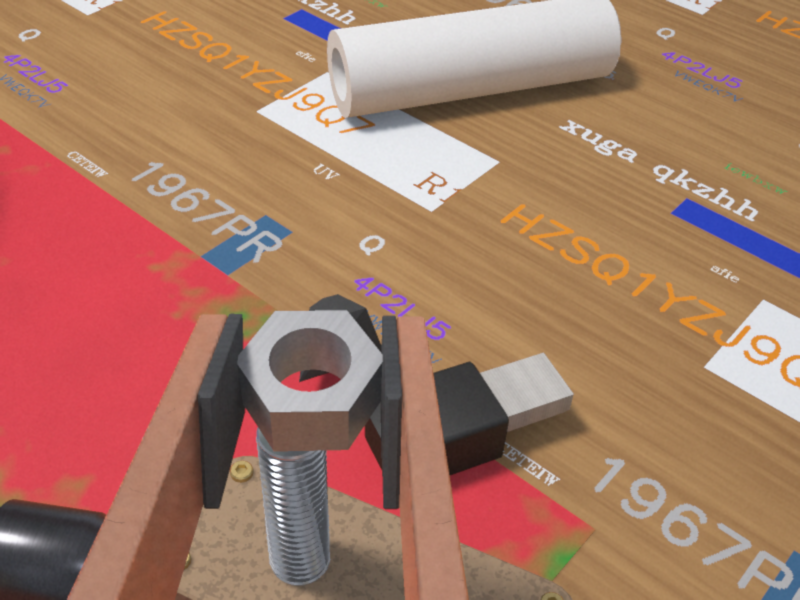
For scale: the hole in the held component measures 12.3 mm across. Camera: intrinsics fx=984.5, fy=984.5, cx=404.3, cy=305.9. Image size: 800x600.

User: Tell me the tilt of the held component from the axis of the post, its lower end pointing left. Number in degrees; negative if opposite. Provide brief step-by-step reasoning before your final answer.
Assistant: Lower end at (312, 400)
10 mm back along its center line: (310, 359)
If it were straight, that would be at (310, 357)
The difference has a component of 0.2 px left
At about 6.75 px/mm, that's 0.2 / 6.75 = 0.0 mm
Its top leans asin(0.0 / 10) = 0° that way
So: 0

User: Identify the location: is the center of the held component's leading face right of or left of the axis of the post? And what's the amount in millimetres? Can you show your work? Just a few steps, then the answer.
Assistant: Lower end at (312, 400), post at (291, 430)
Gap along the axis ≈ 12.2 mm
Pushed straight on, it lands at (314, 447)
Its miss has a component of 22.1 px right
Scale that way ≈ 6.06 px/mm
Offset = 22.1 / 6.06 = 3.6 mm
So: Right, 3.6 mm

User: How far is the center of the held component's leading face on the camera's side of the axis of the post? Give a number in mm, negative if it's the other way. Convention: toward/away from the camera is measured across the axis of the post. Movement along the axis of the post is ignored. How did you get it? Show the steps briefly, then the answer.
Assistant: Lower end at (312, 400), post at (291, 430)
Gap along the axis ≈ 12.2 mm
Pushed straight on, it lands at (314, 447)
Its miss has a component of 18.9 px toward the camera
Scale that way ≈ 4.82 px/mm
Offset = 18.9 / 4.82 = 3.9 mm
So: 3.9

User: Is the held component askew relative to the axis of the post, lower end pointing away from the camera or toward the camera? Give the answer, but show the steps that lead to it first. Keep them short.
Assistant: Lower end at (312, 400)
10 mm back along its center line: (310, 359)
If it were straight, that would be at (310, 357)
The difference has a component of 2.4 px toward the camera
At about 5.0 px/mm, that's 2.4 / 5.0 = 0.5 mm
Its top leans asin(0.5 / 10) = 3° that way, so its lower end points away from the camera
So: Away
